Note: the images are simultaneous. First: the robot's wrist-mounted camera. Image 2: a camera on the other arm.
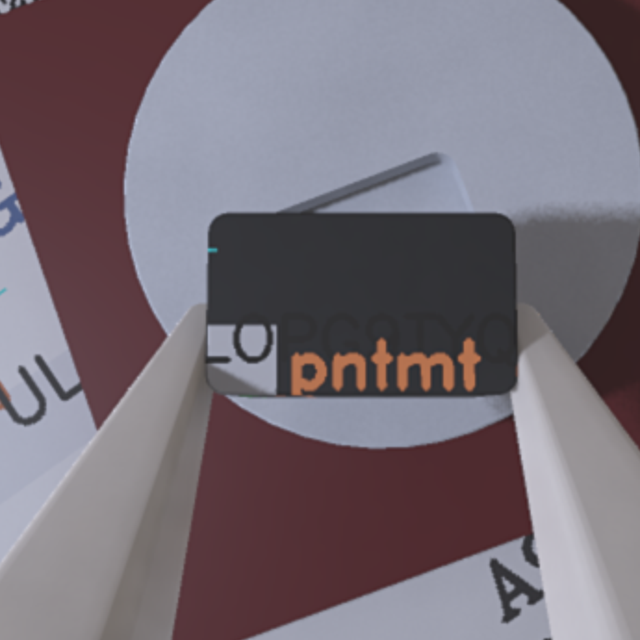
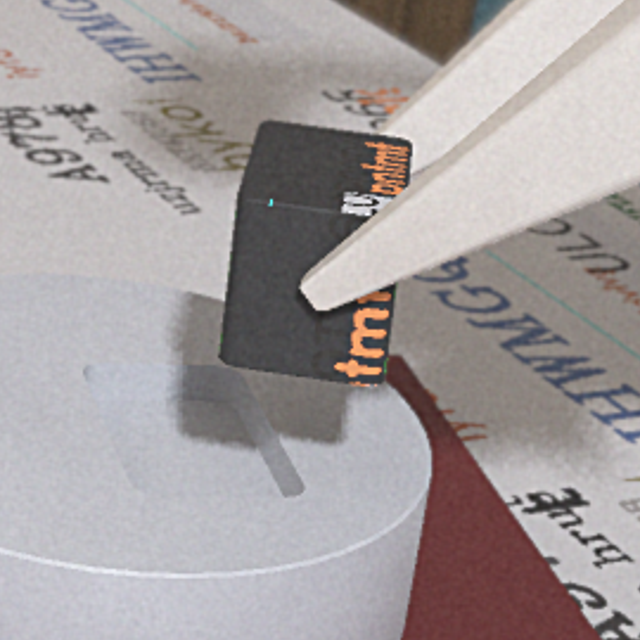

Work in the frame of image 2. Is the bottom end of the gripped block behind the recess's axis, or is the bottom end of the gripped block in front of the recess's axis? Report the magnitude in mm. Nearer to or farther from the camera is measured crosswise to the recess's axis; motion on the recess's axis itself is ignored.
In front, 0.8 mm
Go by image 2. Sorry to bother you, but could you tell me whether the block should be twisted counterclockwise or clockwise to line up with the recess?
Counterclockwise
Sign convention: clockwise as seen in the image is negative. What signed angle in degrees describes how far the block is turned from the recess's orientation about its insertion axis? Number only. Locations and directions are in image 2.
-20
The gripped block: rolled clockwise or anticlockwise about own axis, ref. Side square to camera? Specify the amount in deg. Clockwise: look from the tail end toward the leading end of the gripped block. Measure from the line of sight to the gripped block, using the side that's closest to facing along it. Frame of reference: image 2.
Clockwise, 1 degree
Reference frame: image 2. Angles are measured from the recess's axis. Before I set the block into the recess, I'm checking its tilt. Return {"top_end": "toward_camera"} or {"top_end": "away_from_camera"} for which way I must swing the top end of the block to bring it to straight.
{"top_end": "toward_camera"}
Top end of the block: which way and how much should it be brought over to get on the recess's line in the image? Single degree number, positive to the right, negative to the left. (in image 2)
2°
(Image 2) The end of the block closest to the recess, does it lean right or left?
It leans right.
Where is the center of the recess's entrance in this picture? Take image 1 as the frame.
x=368, y=250
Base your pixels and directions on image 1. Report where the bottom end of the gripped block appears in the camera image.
x=361, y=324
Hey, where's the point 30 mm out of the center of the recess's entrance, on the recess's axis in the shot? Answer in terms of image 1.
x=360, y=208
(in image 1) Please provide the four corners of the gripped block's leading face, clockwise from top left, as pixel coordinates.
x=238, y=251, x=484, y=251, x=486, y=398, x=236, y=398
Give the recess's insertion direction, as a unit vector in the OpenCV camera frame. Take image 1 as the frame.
[0.04, 0.07, 1.00]
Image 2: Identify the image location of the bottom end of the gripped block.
x=309, y=326
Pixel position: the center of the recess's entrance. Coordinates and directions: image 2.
x=189, y=427
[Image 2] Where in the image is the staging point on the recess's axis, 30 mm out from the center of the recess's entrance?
x=220, y=217
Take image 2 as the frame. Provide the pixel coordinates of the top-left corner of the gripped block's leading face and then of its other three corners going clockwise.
x=242, y=270, x=393, y=291, x=383, y=390, x=216, y=365
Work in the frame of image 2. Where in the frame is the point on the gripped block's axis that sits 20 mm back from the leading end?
x=327, y=181
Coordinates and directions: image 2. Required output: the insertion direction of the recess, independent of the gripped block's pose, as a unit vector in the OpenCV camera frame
[-0.12, 0.95, 0.27]
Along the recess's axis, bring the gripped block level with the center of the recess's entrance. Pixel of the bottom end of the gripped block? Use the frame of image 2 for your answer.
x=290, y=446
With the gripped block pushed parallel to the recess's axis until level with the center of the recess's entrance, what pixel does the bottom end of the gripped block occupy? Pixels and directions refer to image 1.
x=366, y=332
